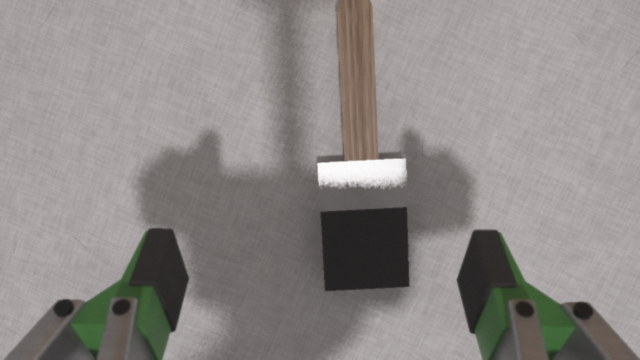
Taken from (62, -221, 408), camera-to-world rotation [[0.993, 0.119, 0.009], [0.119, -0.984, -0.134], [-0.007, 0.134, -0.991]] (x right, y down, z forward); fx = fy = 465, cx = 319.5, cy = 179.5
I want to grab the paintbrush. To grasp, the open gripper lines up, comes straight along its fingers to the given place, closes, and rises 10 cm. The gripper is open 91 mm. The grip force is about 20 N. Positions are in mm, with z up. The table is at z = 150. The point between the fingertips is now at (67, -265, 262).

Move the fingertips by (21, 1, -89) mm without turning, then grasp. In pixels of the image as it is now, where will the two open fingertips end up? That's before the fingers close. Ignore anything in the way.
(275, 206) and (452, 207)

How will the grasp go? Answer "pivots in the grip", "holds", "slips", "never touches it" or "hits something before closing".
never touches it

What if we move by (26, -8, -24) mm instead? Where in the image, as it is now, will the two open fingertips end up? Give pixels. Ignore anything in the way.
(268, 264) and (509, 265)

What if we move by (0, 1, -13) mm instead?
(193, 241) and (453, 242)

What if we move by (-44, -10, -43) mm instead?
(106, 234) and (323, 235)

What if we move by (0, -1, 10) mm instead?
(171, 267) and (471, 268)

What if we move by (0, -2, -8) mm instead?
(188, 252) and (455, 253)

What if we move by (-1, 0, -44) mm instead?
(211, 223) and (429, 224)
